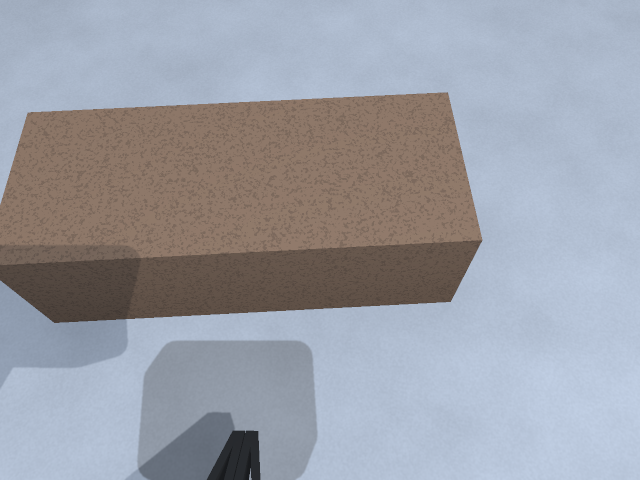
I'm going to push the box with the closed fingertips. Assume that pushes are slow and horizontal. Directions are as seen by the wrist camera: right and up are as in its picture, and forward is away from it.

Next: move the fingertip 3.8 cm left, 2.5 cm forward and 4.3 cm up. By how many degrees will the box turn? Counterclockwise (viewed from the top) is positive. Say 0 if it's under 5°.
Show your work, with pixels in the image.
The push goes from (245, 438) to (121, 250).
In the image, it goes mostly up.
The center of mass is at (246, 210).
The push's line passes left of the center of mass.
Pushing up, left of the center of mass, turns it clockwise.
Answer: -12
